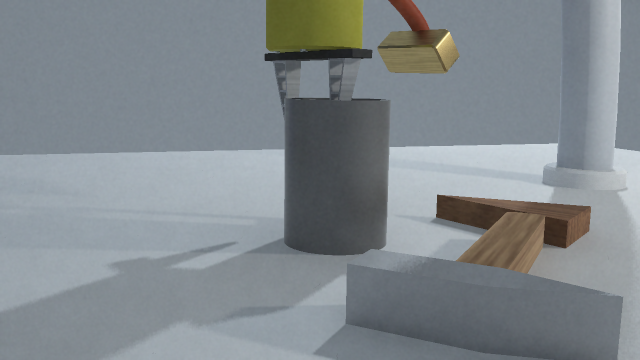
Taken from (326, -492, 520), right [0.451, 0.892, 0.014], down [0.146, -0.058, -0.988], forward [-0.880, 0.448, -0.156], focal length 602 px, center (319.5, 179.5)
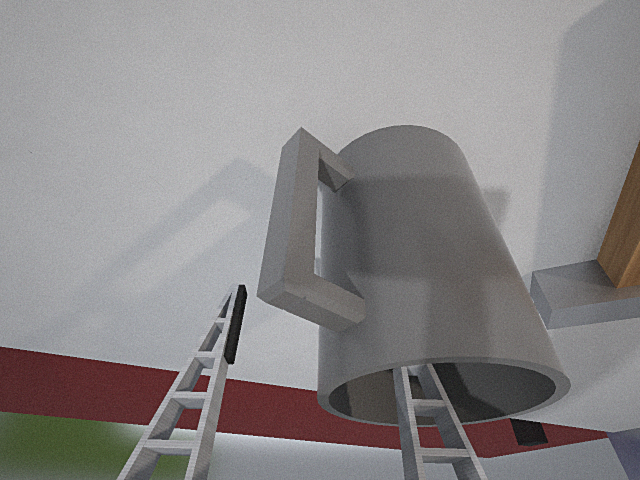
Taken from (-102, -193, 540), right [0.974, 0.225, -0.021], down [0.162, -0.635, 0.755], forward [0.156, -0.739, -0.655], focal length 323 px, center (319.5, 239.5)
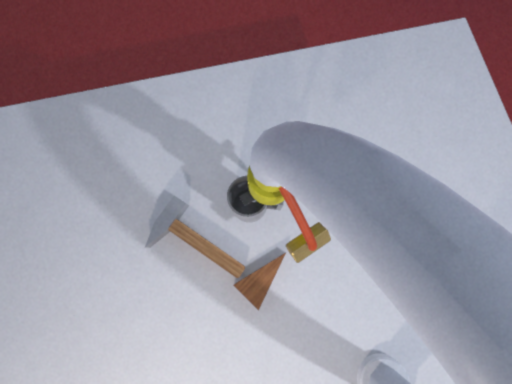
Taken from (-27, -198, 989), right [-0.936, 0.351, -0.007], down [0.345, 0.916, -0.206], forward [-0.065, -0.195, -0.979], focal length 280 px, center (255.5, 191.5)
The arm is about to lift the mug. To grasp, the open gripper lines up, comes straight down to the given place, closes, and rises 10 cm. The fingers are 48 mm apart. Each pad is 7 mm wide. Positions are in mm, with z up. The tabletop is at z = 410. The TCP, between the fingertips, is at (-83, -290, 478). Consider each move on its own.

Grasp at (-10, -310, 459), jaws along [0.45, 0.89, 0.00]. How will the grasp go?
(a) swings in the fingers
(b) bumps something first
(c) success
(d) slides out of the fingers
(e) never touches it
d

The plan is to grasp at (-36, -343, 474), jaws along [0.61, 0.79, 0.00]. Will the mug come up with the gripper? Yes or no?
No

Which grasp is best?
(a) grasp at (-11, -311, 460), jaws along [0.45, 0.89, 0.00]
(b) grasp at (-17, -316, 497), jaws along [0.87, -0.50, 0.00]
(b)

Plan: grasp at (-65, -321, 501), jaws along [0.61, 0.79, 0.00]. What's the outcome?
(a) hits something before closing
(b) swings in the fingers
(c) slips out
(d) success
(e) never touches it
d

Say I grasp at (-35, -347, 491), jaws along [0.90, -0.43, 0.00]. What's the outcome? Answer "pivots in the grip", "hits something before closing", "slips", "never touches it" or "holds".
never touches it

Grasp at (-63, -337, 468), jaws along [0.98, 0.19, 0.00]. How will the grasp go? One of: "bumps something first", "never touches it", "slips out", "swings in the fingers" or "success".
bumps something first

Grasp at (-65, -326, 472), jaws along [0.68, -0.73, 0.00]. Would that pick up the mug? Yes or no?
No
